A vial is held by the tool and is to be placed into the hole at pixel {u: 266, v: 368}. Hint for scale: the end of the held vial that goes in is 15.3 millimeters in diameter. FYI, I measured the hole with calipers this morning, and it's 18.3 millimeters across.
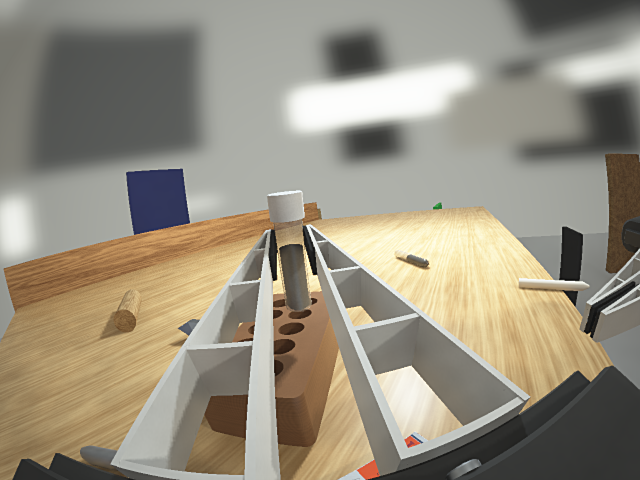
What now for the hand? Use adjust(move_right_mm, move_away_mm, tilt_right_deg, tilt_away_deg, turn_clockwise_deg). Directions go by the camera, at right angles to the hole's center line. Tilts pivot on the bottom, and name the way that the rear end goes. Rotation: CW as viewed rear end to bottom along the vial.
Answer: adjust(-25.3, -25.3, -1, 8, 0)
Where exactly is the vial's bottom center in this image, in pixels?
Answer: (298, 306)
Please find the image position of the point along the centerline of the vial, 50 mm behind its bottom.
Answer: (287, 223)
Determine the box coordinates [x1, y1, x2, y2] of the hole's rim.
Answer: [250, 359, 283, 379]
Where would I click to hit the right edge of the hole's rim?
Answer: (283, 365)
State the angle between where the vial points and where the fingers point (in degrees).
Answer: 94.5°
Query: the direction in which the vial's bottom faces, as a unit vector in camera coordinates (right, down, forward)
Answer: [0.09, 0.96, 0.27]
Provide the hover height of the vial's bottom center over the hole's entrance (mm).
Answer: 22.0 mm
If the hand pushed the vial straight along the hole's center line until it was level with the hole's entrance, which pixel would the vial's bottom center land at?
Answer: (304, 338)
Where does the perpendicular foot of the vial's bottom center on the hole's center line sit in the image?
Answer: (257, 333)
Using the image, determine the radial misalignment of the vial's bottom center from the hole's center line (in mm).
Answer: 35.8 mm
